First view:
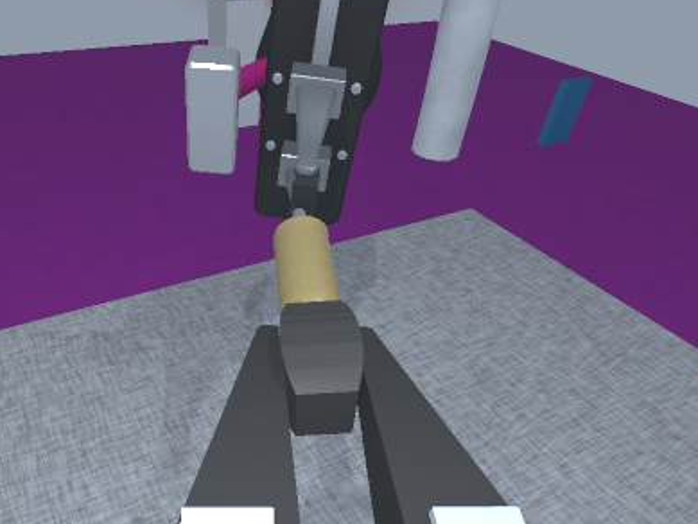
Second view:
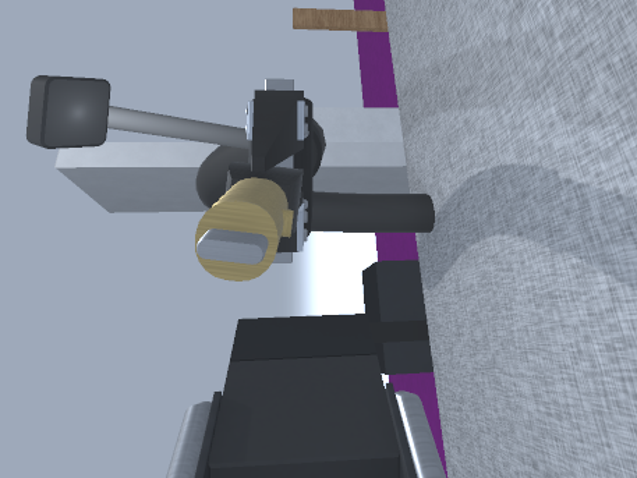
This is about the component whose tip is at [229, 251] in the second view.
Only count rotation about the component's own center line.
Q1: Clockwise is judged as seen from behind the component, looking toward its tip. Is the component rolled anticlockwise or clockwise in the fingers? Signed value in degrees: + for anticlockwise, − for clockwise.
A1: 7
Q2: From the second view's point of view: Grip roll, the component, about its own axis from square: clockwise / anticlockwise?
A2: Clockwise
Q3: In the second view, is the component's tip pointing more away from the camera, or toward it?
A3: Toward
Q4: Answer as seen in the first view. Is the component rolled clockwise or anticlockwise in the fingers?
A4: Anticlockwise
